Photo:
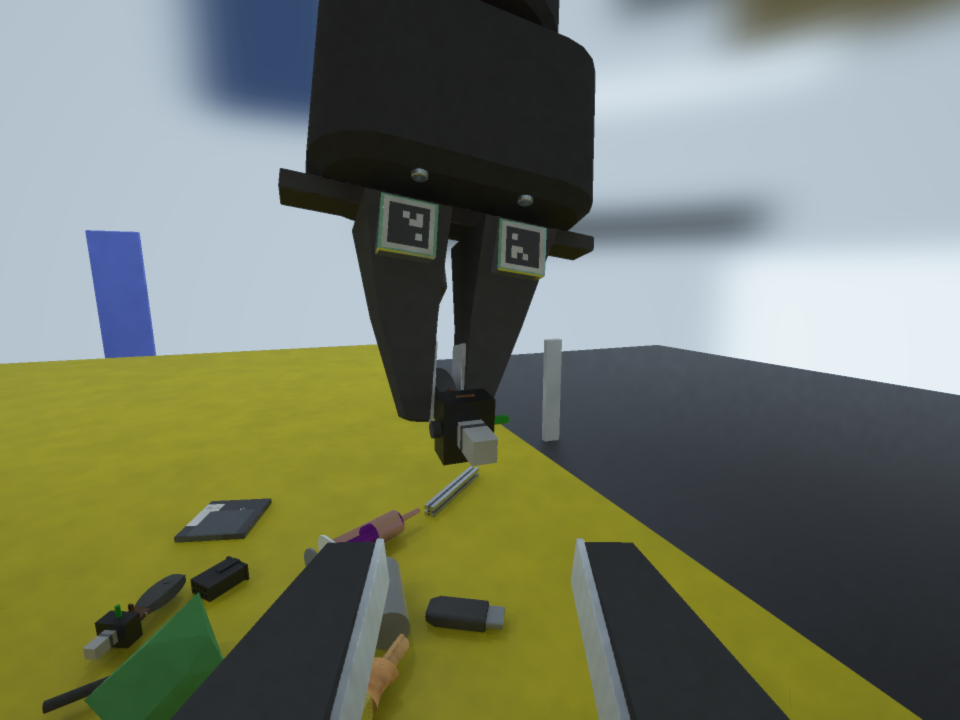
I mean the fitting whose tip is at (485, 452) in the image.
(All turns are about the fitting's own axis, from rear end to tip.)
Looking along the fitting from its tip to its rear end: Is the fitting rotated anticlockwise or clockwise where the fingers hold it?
Anticlockwise
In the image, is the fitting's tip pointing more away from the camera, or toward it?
Toward
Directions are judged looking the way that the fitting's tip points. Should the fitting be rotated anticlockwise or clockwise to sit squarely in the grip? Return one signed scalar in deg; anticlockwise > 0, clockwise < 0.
8
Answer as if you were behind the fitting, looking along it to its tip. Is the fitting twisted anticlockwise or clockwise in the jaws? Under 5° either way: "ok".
Clockwise
